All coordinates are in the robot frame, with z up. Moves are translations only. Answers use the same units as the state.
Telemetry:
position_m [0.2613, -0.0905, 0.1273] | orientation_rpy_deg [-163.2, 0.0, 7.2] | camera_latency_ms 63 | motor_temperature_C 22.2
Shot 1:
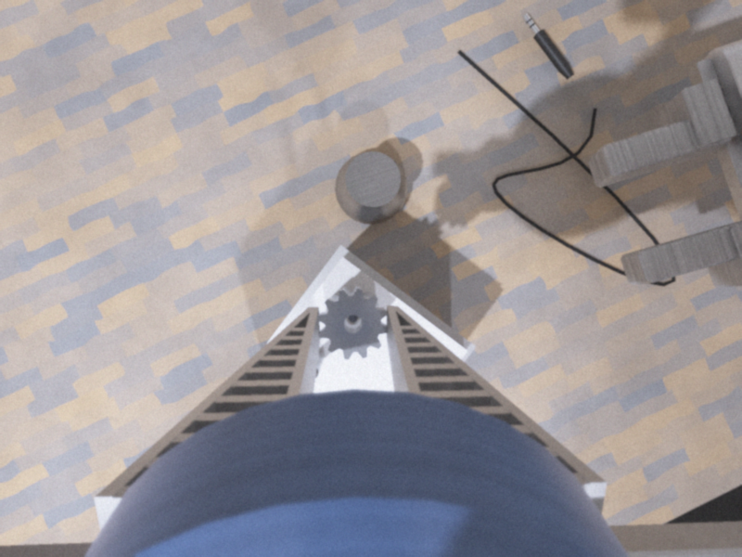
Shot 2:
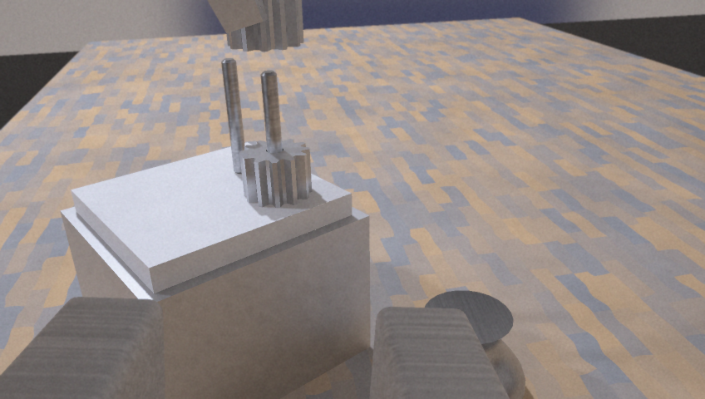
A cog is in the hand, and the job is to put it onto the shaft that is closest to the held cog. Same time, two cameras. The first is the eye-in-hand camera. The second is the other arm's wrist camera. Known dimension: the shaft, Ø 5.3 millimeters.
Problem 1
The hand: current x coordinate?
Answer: 0.2613
